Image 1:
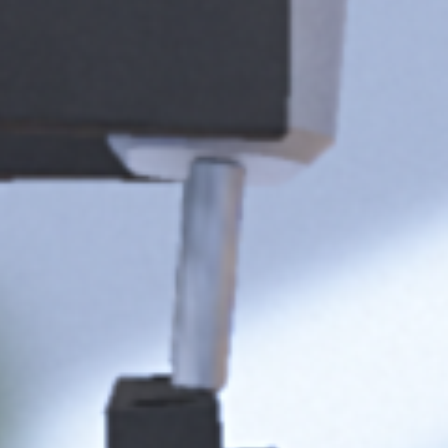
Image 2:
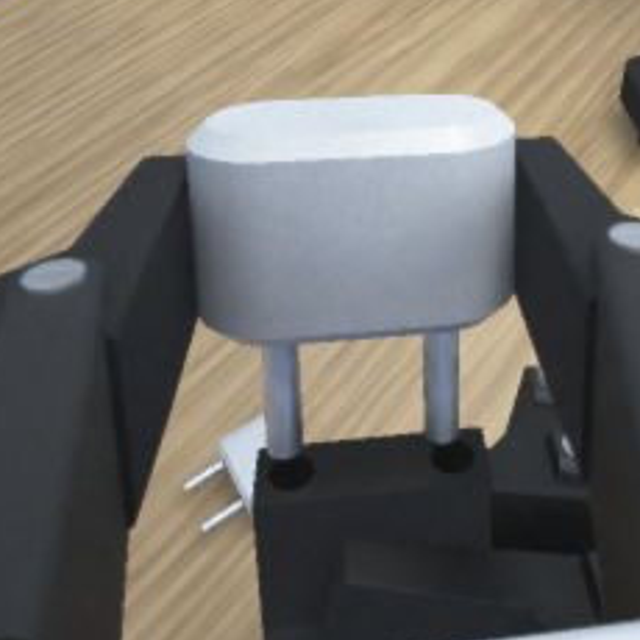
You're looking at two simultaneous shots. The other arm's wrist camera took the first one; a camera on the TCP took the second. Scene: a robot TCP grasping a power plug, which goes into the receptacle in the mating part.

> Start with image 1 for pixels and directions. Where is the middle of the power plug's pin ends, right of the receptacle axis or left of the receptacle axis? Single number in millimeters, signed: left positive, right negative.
-2.8
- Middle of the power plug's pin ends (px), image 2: [364, 442]
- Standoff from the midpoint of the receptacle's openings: 0.6 mm
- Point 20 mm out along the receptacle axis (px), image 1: [151, 151]
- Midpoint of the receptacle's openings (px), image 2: [373, 464]
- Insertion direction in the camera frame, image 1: [0.04, 1.00, 0.03]
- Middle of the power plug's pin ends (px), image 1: [195, 378]
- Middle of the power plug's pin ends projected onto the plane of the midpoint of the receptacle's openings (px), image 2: [364, 446]
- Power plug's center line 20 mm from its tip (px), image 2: [359, 291]
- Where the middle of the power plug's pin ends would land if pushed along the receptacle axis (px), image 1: [195, 385]

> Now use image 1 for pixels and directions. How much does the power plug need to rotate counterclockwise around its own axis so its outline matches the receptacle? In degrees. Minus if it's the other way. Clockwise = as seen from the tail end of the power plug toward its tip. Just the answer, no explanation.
0
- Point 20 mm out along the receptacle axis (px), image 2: [368, 322]
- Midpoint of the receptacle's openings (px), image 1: [162, 388]
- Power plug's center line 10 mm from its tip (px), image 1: [204, 261]

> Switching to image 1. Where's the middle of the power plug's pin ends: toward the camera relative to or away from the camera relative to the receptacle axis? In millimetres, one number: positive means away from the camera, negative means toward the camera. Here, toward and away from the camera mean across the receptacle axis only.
1.0

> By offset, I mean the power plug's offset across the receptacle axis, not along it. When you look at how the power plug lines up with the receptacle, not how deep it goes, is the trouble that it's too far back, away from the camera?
Yes
